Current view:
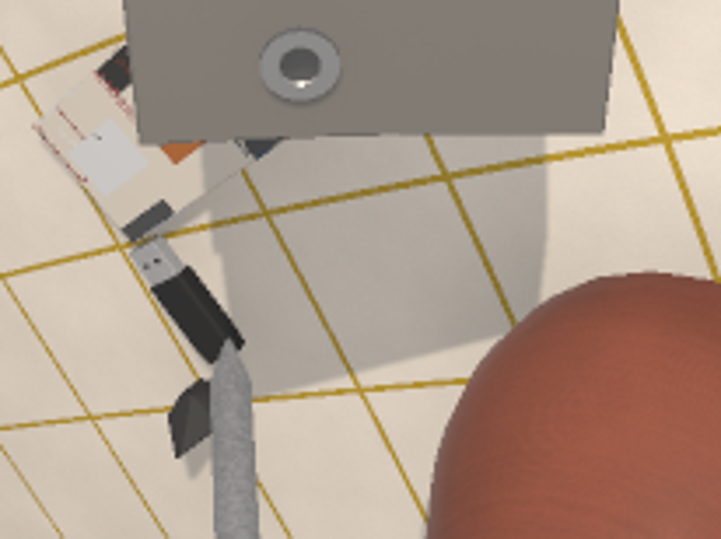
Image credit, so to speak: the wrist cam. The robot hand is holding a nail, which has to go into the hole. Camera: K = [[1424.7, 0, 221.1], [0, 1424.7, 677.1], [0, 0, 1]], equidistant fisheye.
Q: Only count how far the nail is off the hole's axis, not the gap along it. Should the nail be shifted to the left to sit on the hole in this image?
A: No

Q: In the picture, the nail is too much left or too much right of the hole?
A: Too much left

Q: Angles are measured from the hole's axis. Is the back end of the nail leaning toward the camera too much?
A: No

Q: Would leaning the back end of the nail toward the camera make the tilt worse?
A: No
